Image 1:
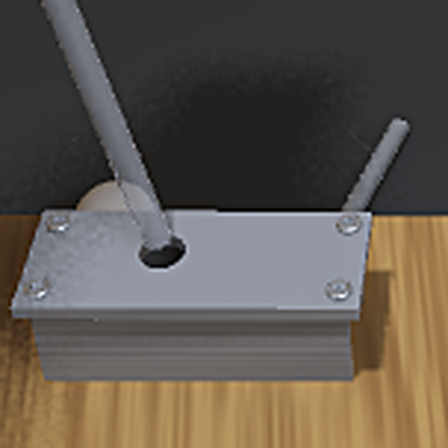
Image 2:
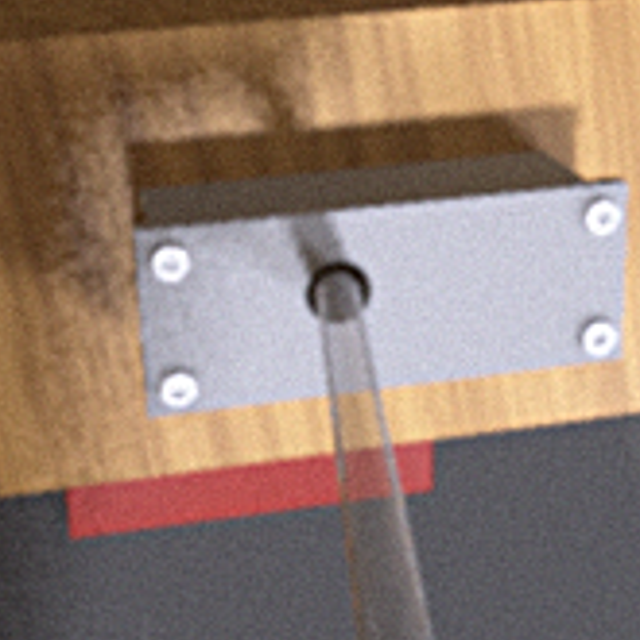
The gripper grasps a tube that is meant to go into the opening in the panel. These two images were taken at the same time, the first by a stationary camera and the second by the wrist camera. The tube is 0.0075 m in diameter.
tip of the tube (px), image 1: (157,239)
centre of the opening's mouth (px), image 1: (162,251)
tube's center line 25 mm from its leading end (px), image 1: (128,169)
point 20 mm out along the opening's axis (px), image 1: (153,196)
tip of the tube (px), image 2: (337,294)
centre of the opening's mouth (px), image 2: (338,292)
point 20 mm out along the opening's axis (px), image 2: (368,338)
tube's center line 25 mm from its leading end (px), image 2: (347,355)
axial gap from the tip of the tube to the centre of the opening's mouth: 3.5 mm
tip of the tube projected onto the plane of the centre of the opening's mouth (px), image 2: (332,287)
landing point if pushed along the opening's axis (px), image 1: (159,248)
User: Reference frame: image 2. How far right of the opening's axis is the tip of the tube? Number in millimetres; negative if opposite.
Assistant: -1.0
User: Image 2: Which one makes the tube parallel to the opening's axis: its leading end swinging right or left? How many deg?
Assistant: 10 degrees left
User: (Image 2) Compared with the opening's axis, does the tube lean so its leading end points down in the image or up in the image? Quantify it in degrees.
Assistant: 0 degrees
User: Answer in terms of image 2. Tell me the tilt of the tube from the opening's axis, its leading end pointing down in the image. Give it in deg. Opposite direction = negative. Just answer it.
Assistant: 0
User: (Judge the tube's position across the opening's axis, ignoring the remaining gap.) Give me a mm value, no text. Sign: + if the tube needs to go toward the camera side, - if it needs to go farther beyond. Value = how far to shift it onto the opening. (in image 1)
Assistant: 1.4
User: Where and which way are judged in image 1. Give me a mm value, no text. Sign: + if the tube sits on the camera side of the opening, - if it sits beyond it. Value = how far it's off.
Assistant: -1.4
